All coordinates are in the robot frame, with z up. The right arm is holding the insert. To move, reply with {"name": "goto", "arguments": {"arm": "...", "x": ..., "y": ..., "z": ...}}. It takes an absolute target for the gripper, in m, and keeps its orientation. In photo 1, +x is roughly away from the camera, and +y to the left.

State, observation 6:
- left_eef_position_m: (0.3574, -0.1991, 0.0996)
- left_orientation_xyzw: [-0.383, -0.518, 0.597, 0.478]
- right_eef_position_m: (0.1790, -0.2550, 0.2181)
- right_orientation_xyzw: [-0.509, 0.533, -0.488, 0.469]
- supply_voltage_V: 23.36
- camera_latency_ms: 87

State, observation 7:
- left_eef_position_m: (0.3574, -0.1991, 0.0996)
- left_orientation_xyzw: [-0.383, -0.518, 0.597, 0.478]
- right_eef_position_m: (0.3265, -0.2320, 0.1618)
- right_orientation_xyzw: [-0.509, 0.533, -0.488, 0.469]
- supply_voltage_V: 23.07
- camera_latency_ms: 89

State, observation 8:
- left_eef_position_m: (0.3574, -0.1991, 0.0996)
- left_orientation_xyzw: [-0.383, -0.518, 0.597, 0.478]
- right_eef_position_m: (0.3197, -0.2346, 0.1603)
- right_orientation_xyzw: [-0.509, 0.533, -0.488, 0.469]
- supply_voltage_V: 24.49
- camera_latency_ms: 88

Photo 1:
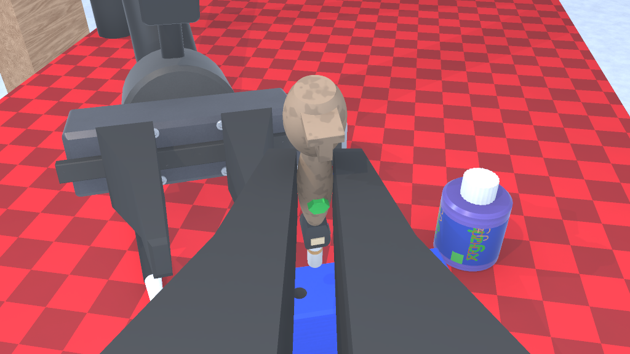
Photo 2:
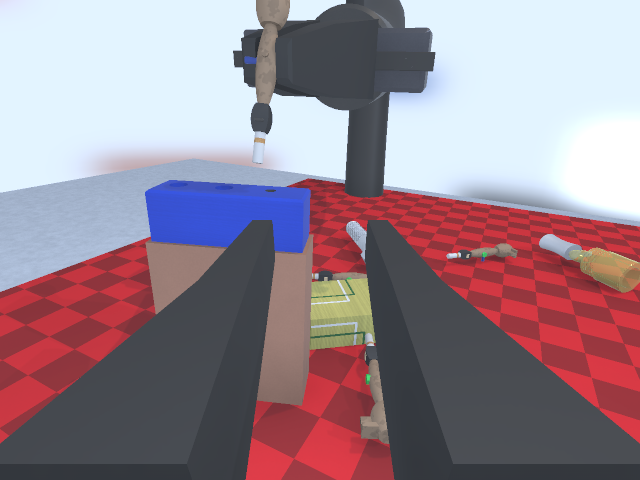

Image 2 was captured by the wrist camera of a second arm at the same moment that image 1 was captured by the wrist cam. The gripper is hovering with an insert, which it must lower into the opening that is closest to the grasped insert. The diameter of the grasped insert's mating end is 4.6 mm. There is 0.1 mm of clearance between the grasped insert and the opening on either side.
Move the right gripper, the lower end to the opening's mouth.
{"name": "goto", "arguments": {"arm": "right", "x": 0.3178, "y": -0.2295, "z": 0.1482}}
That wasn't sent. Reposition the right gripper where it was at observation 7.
{"name": "goto", "arguments": {"arm": "right", "x": 0.3265, "y": -0.2320, "z": 0.1618}}
